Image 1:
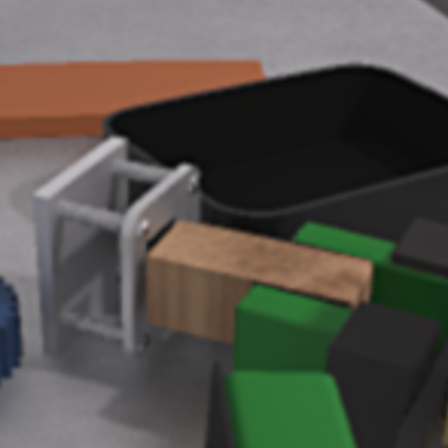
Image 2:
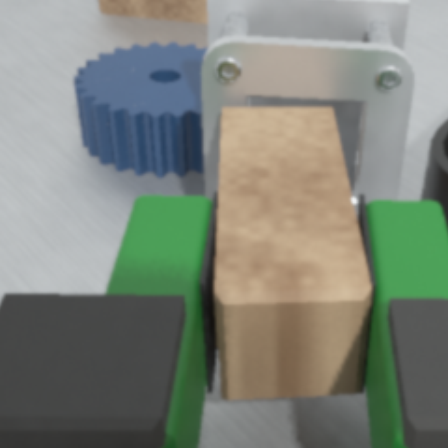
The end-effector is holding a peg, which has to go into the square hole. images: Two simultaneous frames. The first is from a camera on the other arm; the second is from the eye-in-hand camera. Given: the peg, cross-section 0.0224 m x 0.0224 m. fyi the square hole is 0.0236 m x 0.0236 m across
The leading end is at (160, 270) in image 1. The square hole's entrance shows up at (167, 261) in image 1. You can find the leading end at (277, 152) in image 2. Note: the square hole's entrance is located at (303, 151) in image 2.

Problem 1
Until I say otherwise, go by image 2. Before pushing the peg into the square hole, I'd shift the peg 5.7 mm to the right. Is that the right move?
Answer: Not yet. Tilt the peg's back end 4° to the left, pivoting on its leading end. Then make that move, and slide it straight in.
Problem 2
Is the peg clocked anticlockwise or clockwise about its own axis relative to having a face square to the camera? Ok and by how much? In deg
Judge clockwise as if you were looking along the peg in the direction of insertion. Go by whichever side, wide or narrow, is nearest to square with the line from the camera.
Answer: clockwise, 4°
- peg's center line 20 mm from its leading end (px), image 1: (225, 285)
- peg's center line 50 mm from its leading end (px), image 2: (289, 309)
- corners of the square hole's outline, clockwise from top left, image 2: (249, 98), (363, 104), (353, 199), (248, 195)
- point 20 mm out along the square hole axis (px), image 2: (304, 203)
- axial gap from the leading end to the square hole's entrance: 0.8 mm
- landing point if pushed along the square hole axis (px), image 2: (277, 150)
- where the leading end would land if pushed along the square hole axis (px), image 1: (158, 269)
